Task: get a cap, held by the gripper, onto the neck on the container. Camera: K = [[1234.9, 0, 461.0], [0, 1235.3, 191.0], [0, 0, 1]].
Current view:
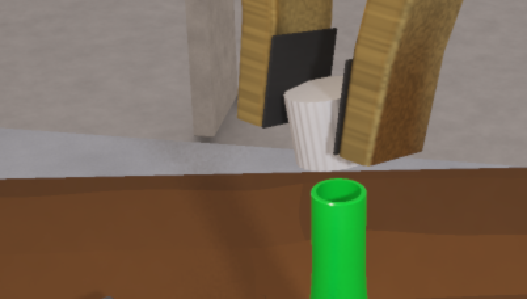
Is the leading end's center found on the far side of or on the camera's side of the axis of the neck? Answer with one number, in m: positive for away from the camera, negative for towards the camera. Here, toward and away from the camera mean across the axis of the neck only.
-0.0011
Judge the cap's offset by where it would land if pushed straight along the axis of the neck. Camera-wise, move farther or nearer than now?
Farther
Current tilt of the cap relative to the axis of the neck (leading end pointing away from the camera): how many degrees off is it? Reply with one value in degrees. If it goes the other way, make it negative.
-8
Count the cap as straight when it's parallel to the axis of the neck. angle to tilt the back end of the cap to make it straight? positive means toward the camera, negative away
+8°
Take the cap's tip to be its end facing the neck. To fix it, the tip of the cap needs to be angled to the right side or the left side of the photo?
It needs to be angled to the left side.
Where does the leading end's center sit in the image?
[337, 156]
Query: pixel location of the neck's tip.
[338, 191]
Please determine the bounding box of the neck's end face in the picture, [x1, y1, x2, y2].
[311, 178, 366, 204]
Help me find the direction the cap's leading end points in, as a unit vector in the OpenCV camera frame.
[0.12, 0.92, 0.37]
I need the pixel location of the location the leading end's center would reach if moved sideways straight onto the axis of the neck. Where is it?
[338, 153]
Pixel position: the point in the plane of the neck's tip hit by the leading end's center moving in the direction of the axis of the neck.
[338, 193]
